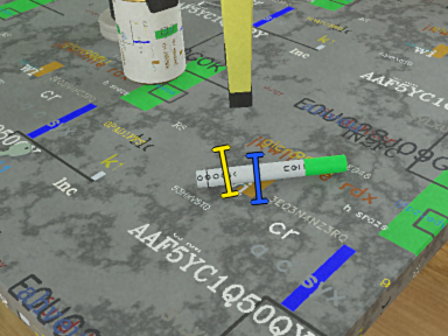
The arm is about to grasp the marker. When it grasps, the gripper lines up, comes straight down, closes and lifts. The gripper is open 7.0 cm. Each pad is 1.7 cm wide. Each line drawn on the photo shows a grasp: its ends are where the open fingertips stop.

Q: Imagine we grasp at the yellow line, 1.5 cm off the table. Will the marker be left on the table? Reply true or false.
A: true
